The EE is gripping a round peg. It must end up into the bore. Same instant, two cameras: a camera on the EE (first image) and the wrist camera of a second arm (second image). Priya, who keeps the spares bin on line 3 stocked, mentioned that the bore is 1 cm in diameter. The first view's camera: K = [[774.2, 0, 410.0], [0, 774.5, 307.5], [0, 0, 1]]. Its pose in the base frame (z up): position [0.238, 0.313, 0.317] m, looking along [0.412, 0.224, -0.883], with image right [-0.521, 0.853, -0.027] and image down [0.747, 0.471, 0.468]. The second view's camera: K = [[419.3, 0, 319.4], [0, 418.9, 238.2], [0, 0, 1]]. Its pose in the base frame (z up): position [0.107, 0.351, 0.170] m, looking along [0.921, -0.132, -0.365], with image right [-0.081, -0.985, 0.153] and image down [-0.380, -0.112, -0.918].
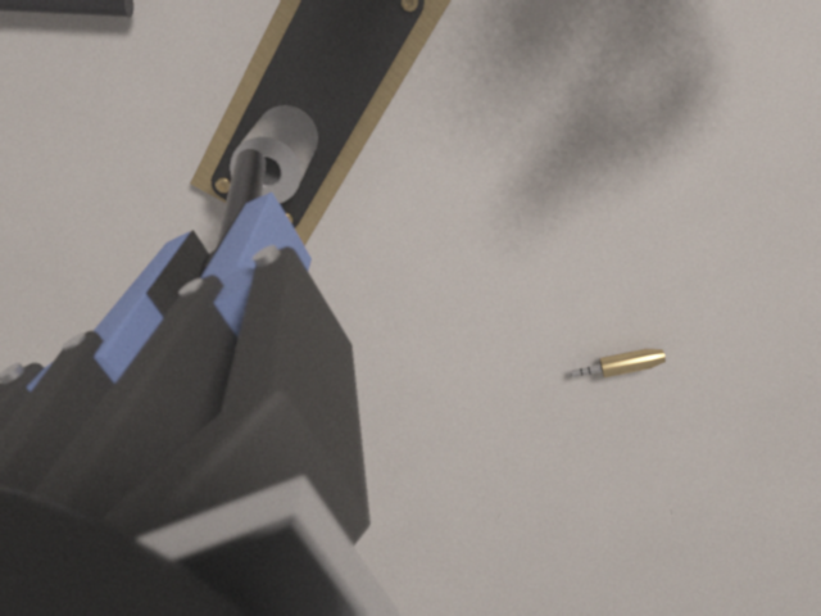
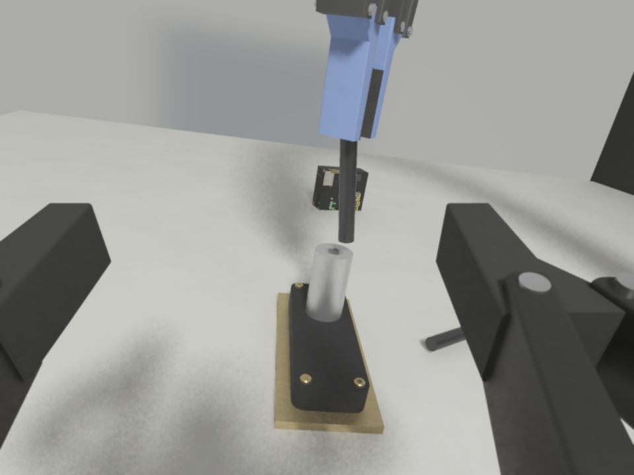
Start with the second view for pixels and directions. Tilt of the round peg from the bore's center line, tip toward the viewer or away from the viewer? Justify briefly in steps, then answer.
If it were straight, the round peg would be seen about 69° from end-on
It's seen about 67° from end-on
Its tail end leans 69 - 67 = 2° toward the viewer, so its tip points away from the viewer
=> away
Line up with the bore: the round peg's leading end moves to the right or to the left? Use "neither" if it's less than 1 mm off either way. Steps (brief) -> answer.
Tip at (346, 240), bore at (334, 251)
Gap along the axis ≈ 9.1 mm
Pushed straight in, it lands at (343, 254)
Its miss has a component of 9.5 px to the right
Scale that way ≈ 1.69 px/mm
Offset = 9.5 / 1.69 = 5.6 mm
=> left
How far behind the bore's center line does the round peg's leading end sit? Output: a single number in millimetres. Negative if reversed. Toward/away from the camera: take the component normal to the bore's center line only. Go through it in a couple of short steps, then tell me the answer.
The second view: tip at (346, 240), bore at (334, 251)
The first view: tip at (250, 163), bore at (265, 171)
Let g be the gap along the axis, d the offset away from the second view's camera, and s the offset to the right in the second view
s ≈ 5.6 mm
In the second view it looks 7.4 mm out along the axis: 0.92 g + 0.39 d = 7.4
In the first view it looks 0.3 mm out along the axis: 0.37 g + 0.92 d - 0.14 s = 0.3
Solving: g = 9.1 mm, d = -2.5 mm
=> -2.5
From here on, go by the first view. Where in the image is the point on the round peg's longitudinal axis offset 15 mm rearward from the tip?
(247, 182)
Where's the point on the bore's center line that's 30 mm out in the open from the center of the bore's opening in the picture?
(245, 203)
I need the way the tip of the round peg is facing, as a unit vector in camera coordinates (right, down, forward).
[-0.11, -0.53, 0.84]
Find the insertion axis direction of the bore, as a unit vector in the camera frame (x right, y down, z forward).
[0.03, -0.47, 0.88]
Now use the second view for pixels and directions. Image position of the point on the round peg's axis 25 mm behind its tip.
(347, 198)
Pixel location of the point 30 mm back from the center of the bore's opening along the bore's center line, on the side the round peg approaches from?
(343, 203)
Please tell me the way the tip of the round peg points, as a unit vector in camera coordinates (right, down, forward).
[0.00, 0.92, 0.39]
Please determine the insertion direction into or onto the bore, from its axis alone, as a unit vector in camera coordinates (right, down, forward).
[-0.15, 0.92, 0.37]
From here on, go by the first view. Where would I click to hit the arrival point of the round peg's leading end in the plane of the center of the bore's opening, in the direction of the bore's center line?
(256, 154)
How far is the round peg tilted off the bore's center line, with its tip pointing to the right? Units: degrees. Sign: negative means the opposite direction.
-8
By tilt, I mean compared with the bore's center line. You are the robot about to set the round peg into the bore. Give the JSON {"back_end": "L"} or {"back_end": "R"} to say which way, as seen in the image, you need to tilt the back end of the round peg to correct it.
{"back_end": "L"}
